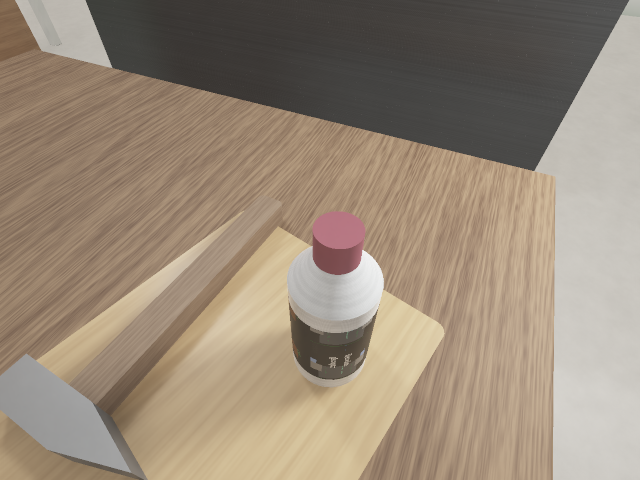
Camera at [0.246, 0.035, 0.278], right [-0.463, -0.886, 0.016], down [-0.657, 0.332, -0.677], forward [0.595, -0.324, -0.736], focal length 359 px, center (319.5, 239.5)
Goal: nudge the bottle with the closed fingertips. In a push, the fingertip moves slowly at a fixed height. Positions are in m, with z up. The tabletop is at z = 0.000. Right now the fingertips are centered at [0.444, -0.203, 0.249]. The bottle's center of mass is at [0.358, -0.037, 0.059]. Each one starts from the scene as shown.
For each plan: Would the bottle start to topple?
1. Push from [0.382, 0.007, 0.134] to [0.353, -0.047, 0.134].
Yes
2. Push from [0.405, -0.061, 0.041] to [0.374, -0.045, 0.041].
No
